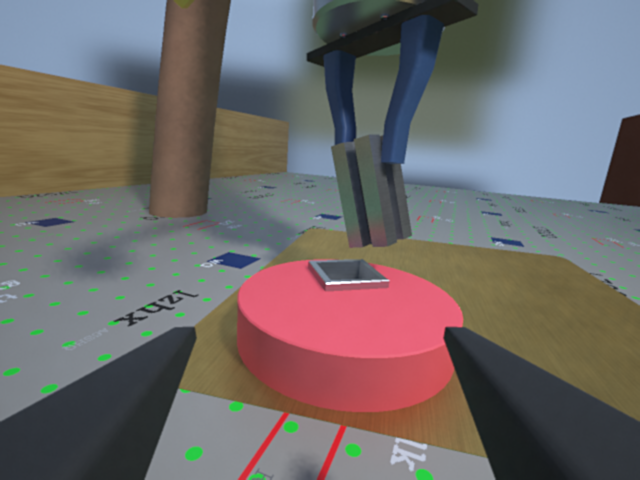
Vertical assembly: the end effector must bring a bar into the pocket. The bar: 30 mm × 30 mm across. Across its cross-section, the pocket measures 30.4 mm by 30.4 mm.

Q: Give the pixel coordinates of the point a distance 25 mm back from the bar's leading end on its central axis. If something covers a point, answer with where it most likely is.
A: (374, 204)

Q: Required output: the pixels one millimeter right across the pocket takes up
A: 1.6

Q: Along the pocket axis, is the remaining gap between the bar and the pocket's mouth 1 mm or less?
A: no

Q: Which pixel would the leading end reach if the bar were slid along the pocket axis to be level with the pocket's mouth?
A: (378, 260)

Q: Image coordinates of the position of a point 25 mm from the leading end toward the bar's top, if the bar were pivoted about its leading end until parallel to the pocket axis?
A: (385, 204)

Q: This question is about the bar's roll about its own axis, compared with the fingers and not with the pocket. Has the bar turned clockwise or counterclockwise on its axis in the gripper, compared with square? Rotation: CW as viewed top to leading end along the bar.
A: counterclockwise

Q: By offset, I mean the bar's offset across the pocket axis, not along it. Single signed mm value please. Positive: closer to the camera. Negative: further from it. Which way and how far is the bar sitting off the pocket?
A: -26.0

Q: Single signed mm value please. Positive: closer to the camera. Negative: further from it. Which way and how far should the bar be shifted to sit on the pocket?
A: 26.0

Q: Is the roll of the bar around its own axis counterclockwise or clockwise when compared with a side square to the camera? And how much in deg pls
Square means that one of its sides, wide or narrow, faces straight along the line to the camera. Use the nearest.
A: 35.4° clockwise

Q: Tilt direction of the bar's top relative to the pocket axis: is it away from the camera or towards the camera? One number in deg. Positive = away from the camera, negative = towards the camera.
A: 4.7

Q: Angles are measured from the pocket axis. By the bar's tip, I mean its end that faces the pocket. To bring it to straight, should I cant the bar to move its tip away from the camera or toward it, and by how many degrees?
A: Tip away from the camera, 4.7°

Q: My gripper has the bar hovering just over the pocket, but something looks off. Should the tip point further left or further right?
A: Further left.

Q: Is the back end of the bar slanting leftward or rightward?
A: It slants leftward.

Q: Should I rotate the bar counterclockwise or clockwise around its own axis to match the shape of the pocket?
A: clockwise

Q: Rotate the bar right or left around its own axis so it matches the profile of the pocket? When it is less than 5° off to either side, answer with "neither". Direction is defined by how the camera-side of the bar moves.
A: left
